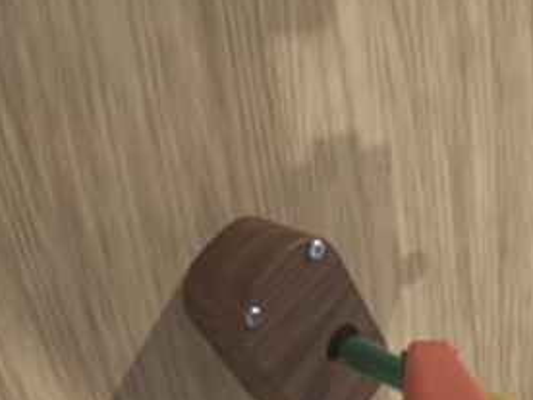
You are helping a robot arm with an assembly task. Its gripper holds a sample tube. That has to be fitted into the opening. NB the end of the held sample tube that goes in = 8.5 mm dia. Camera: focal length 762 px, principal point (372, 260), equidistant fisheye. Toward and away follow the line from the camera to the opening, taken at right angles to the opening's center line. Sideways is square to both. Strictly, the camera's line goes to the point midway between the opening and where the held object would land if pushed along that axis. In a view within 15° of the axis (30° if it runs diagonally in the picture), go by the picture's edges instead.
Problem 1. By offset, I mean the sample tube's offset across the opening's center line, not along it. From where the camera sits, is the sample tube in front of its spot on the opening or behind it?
in front

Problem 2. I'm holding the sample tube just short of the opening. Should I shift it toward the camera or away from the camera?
I should shift it away from the camera.
